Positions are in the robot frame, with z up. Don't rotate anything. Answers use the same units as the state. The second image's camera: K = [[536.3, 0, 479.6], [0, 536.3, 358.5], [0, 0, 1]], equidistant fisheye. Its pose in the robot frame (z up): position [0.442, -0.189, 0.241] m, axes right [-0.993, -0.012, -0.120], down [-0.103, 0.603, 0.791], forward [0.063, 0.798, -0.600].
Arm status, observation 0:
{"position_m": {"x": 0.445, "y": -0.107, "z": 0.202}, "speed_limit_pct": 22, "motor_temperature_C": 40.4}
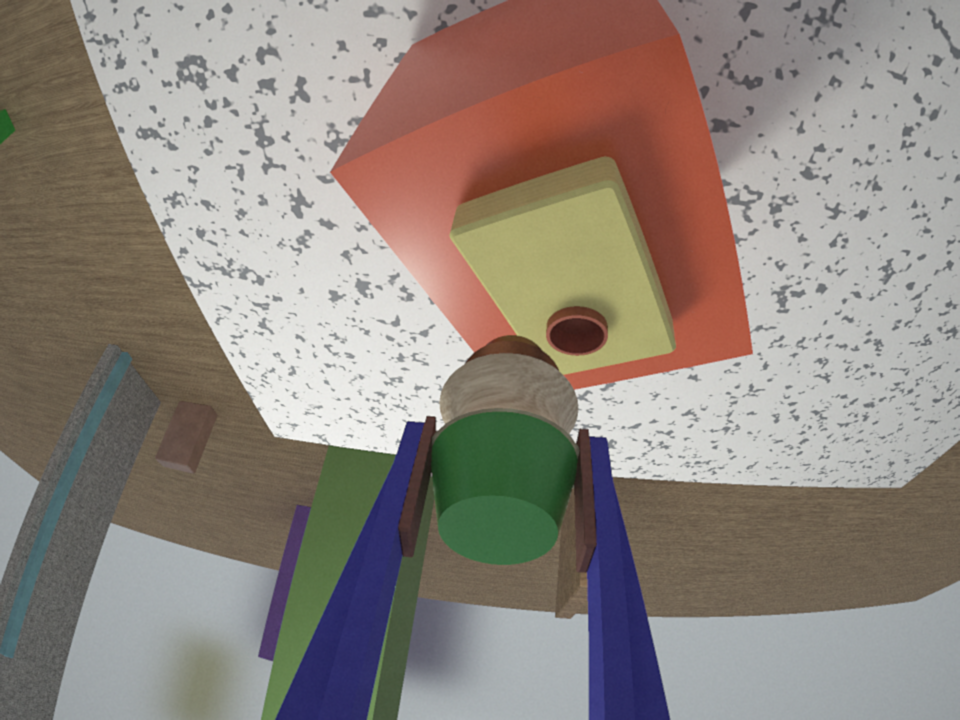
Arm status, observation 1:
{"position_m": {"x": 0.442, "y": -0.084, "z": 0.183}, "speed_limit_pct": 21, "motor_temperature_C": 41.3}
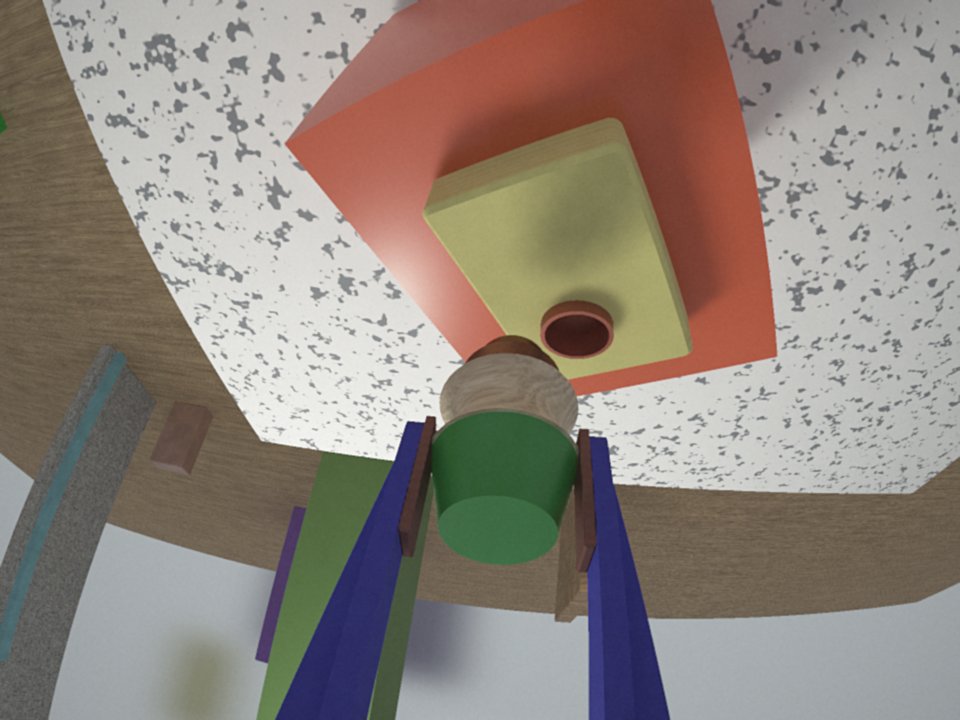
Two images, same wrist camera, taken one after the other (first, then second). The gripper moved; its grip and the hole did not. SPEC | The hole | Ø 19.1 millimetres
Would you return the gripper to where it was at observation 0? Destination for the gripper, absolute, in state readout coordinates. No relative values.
{"x": 0.445, "y": -0.107, "z": 0.202}
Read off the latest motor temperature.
41.3 C
